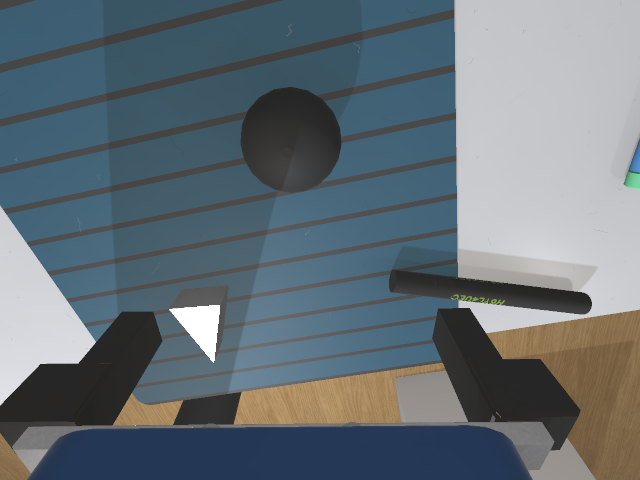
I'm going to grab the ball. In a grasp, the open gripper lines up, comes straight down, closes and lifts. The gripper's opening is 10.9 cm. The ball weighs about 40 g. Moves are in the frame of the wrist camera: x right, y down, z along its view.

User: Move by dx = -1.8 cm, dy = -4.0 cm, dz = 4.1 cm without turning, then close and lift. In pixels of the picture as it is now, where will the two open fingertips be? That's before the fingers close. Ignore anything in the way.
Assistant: (163, 228) and (371, 225)

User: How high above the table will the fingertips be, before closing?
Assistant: 3.9 cm

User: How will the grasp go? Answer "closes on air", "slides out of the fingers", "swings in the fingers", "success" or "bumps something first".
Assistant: closes on air
